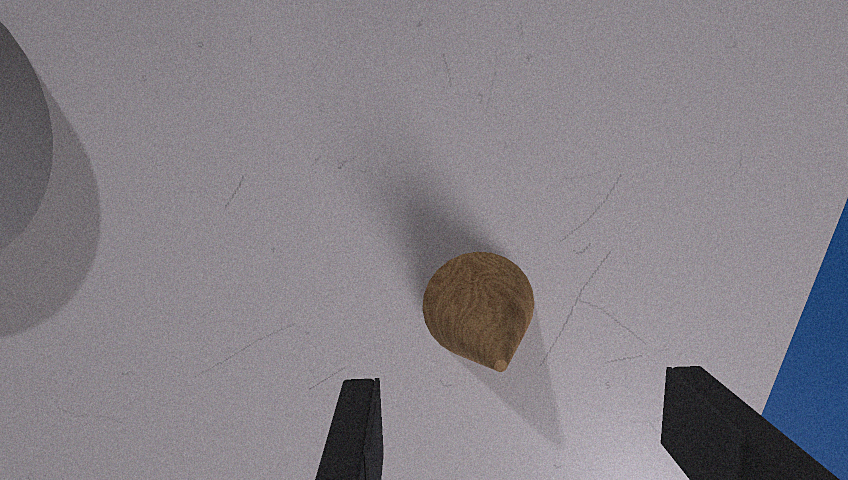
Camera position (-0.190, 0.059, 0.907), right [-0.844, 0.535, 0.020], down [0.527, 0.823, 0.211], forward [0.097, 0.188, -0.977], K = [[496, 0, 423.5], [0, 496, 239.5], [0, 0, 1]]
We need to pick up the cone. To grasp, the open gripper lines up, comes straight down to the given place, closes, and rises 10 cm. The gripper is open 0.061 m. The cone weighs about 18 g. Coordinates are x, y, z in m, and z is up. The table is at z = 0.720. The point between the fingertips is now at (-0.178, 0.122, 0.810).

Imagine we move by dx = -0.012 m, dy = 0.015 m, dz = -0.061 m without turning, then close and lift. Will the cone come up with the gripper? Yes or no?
Yes

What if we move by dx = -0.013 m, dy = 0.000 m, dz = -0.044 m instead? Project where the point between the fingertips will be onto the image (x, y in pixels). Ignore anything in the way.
(528, 310)

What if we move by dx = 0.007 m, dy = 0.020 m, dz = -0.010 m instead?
(529, 464)

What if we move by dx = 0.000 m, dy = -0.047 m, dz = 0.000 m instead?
(404, 230)

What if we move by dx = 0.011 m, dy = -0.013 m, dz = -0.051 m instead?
(437, 306)

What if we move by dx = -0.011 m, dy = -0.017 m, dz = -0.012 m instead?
(517, 303)

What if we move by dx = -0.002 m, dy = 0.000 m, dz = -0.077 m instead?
(482, 293)

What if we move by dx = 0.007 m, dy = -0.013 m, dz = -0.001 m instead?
(462, 380)

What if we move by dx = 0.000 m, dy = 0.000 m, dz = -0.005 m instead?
(518, 399)
